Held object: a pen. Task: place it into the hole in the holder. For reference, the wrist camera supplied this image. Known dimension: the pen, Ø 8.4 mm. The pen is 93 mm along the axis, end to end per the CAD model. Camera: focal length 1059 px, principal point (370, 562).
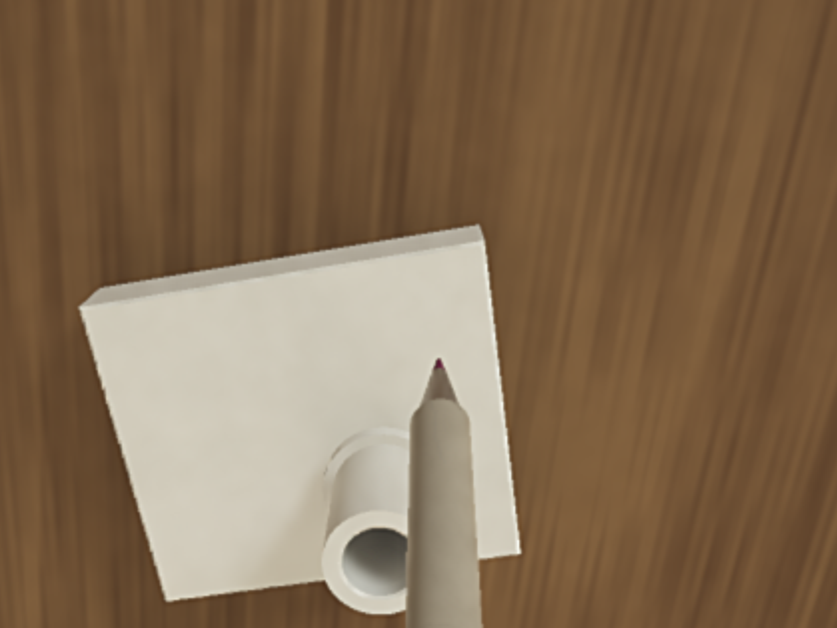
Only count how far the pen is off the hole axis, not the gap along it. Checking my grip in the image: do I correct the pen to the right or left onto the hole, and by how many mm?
Left, 9.5 mm
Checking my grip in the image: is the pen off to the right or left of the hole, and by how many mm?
Right, 9.5 mm
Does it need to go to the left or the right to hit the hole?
left
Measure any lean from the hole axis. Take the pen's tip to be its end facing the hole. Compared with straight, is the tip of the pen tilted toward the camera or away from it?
The tip is tilted 12° toward the camera.
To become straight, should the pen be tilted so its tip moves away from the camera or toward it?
It should be tilted so its tip moves away from the camera.
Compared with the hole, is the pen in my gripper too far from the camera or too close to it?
It's too close to the camera.
